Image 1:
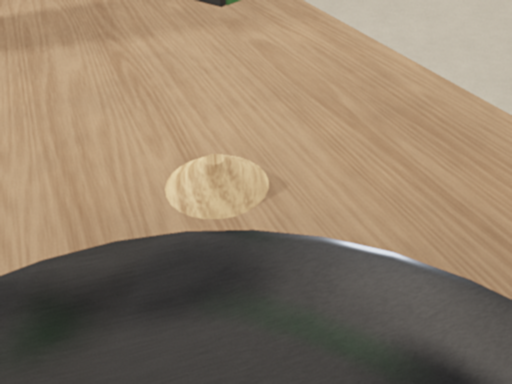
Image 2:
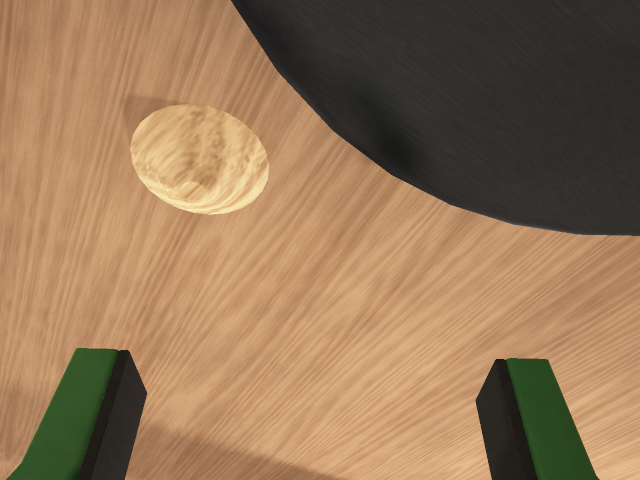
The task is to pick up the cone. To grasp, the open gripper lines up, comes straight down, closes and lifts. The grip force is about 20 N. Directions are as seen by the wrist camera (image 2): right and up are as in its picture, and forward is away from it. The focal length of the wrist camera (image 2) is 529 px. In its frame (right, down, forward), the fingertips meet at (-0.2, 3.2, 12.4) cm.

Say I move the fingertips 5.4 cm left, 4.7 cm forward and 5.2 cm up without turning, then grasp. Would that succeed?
No.

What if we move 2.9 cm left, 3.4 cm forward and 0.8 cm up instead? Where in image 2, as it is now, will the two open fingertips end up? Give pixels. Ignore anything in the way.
(82, 317) and (353, 323)

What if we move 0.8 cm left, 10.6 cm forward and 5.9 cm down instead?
(204, 446) and (390, 450)

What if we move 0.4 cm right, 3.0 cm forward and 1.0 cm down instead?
(187, 379) and (465, 385)
